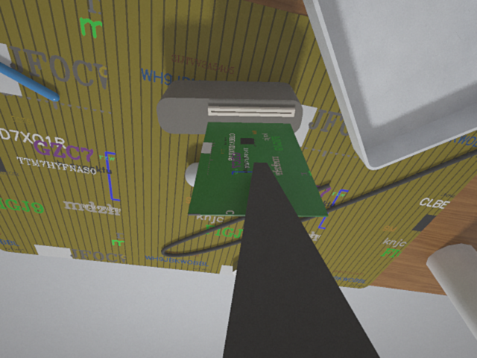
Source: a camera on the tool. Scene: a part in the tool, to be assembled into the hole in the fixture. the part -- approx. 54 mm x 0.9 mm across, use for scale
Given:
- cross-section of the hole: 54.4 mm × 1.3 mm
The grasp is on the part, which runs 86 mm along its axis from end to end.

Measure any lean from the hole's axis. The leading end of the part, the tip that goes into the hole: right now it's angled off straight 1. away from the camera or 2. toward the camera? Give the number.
1
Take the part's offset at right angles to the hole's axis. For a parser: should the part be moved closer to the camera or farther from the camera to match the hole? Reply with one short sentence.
It should be moved closer to the camera.
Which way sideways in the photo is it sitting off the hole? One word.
left
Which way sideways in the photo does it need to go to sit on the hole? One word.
right
